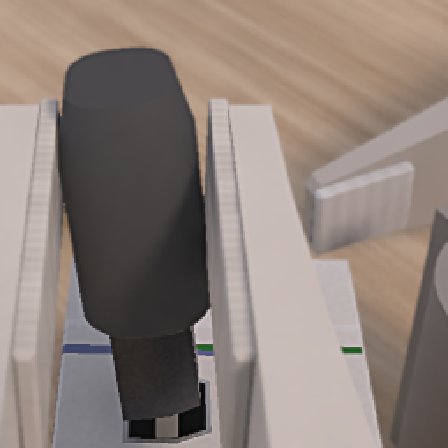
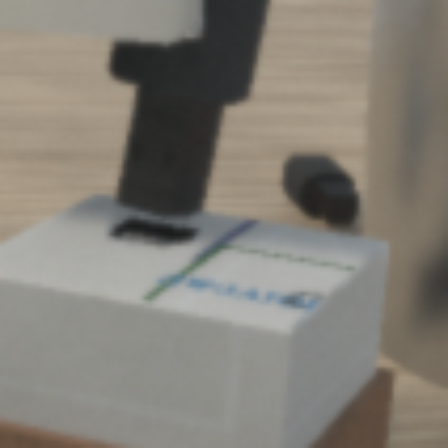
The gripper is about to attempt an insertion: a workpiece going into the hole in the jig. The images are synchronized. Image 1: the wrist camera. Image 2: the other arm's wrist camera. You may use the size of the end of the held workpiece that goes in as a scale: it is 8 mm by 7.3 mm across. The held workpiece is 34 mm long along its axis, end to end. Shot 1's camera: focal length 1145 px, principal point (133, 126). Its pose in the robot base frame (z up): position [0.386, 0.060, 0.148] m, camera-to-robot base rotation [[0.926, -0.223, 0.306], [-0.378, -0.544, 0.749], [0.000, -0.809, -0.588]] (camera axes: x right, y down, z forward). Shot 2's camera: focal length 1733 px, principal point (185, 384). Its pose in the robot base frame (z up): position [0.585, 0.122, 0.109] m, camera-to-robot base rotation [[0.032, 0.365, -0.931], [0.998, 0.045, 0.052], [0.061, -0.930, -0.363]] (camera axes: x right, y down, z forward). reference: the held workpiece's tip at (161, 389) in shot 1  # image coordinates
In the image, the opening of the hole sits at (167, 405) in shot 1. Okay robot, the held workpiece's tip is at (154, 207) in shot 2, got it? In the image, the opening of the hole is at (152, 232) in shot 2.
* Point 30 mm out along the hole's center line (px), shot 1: (173, 163)
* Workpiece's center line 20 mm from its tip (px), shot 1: (138, 219)
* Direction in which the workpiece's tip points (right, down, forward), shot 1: [0.12, 0.86, 0.50]
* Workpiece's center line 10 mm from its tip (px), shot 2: (173, 109)
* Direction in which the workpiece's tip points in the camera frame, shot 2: [-0.20, 0.94, 0.29]
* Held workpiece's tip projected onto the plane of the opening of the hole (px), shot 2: (153, 231)
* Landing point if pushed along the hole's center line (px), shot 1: (161, 406)
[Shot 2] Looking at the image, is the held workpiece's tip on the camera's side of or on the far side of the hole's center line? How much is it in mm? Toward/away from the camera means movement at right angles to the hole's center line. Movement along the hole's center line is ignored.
1 mm to the far side
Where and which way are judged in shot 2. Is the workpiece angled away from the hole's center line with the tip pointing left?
Yes
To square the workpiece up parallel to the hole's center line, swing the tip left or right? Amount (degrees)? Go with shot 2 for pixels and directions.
8° right
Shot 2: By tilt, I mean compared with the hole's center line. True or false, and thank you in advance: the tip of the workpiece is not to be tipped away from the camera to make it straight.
False
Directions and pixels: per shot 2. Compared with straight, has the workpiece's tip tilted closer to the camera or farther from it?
Closer to the camera.
